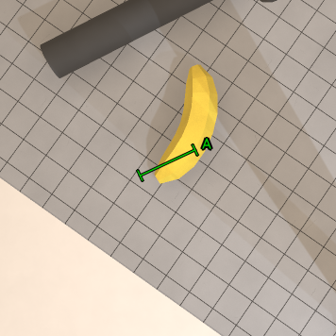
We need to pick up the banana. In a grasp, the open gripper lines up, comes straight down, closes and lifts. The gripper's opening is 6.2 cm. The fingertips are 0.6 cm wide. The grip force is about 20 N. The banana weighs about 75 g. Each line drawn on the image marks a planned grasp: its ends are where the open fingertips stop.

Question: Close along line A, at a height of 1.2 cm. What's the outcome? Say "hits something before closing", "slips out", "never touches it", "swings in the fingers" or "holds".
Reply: hits something before closing
